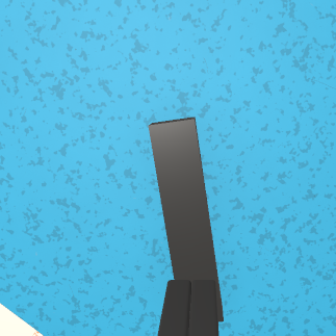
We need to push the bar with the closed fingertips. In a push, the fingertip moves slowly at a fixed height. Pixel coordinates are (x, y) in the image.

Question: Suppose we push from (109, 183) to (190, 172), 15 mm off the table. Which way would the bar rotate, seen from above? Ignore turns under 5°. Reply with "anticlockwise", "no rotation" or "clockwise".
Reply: clockwise
